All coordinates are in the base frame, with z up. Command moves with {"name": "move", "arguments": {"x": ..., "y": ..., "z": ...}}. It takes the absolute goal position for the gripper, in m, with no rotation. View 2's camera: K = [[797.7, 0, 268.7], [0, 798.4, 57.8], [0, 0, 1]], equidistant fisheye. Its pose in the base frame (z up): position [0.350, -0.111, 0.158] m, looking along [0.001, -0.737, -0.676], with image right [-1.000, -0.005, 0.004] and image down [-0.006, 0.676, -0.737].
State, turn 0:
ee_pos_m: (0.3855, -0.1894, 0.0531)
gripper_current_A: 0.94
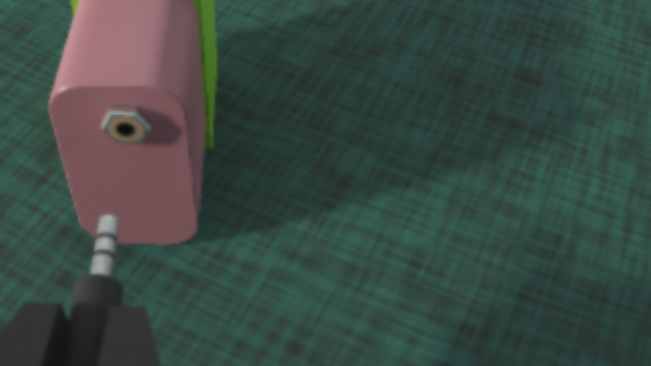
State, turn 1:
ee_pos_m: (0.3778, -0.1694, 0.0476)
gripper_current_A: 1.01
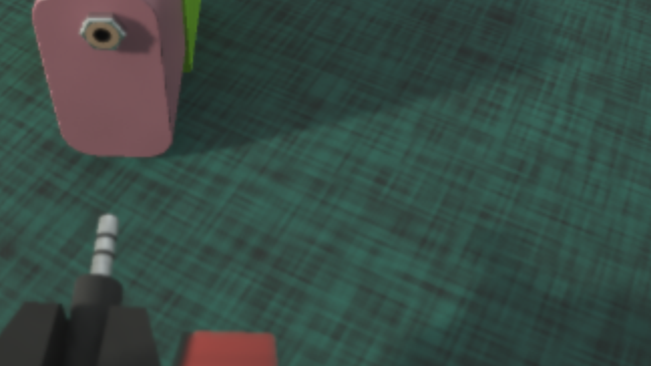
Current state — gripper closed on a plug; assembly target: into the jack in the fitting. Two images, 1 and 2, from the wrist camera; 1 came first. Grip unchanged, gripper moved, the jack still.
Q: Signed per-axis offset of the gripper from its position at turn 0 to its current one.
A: (-0.0077, 0.0200, -0.0055)
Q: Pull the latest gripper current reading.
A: 1.01 A
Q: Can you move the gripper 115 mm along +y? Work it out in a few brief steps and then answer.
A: Now at (0.3778, -0.1694, 0.0476)
Move by (0.0000, 0.1150, 0.0000)
x: 0.3778 + 0.0000 = 0.3778
y: -0.1694 + 0.1150 = -0.0544
z: 0.0476 + 0.0000 = 0.0476
Answer: {"name": "move", "arguments": {"x": 0.3778, "y": -0.0544, "z": 0.0476}}
